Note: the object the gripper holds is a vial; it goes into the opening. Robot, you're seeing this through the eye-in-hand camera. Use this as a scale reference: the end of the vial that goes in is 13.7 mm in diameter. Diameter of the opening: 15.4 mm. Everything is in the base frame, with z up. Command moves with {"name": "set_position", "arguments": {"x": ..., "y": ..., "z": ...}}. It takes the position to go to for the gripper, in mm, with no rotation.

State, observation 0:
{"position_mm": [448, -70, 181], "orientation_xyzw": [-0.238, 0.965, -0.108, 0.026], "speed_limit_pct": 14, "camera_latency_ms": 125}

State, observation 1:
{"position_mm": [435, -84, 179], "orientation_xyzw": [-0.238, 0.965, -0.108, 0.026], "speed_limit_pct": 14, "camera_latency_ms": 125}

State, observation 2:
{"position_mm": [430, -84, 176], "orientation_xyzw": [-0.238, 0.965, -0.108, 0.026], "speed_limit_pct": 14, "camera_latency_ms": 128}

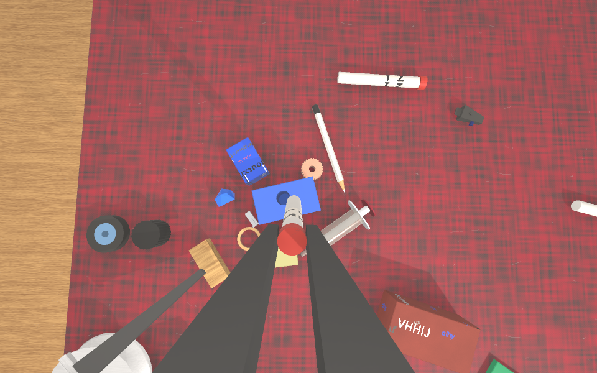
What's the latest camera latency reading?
128 ms
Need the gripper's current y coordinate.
-84 mm
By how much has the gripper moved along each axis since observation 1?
[-5, 0, -3]
